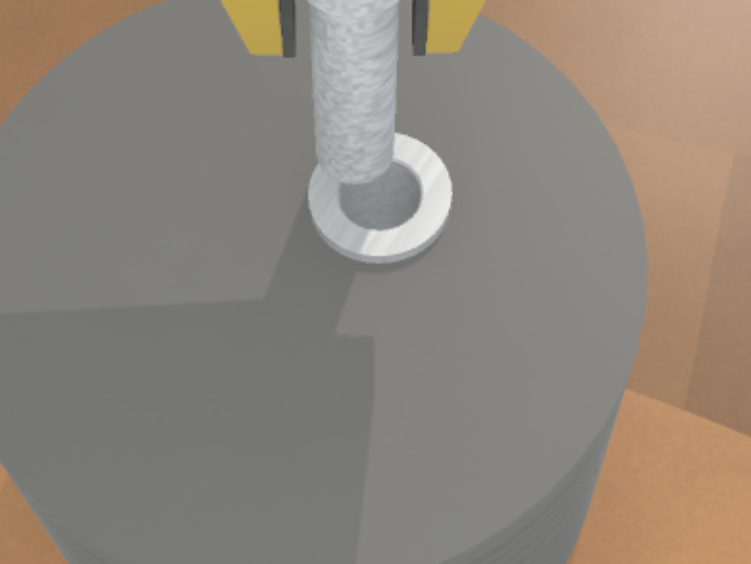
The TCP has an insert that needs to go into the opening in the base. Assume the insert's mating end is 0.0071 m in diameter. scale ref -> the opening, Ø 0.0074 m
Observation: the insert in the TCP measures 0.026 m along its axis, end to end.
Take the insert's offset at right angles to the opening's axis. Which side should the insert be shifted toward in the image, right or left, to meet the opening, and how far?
Right, 2 mm
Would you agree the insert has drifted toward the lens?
No
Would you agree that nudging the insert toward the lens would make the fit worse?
No
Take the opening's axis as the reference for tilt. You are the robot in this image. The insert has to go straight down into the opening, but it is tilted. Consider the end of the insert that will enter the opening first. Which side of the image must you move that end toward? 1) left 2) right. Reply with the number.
2
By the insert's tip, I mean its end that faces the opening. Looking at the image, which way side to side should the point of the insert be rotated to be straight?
Right
